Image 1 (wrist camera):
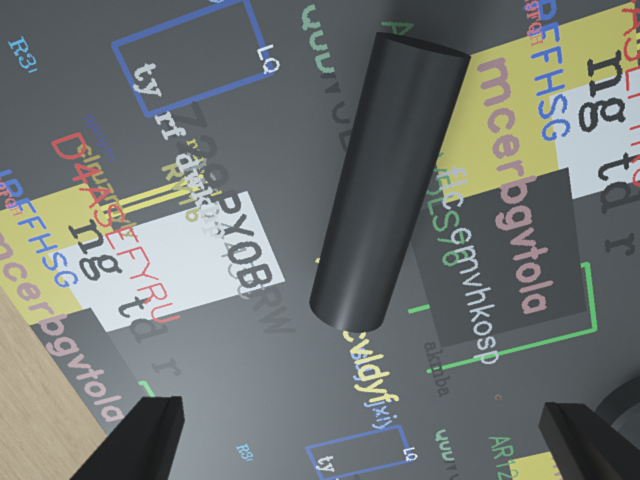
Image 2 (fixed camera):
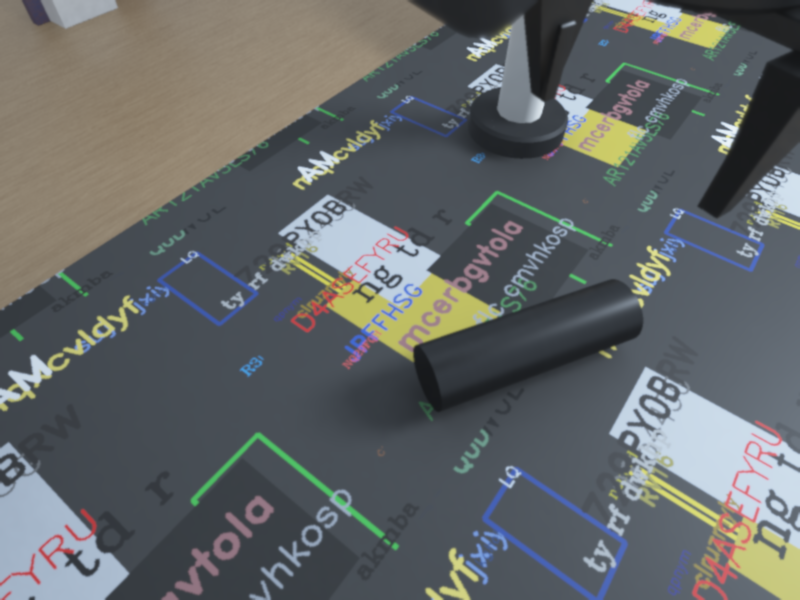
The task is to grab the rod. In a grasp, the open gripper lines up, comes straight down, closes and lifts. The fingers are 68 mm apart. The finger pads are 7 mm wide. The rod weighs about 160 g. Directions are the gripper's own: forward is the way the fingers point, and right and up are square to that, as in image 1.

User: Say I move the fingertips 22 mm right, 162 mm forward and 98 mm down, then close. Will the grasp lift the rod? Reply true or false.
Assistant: false

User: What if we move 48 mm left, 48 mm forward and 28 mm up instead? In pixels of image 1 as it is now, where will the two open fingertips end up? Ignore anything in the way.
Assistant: (22, 175) and (300, 181)

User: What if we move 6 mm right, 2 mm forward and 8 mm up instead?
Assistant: (216, 371) and (579, 377)

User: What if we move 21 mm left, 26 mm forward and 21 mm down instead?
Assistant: (130, 389) and (401, 394)

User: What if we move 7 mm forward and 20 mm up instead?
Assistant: (181, 298) and (550, 305)
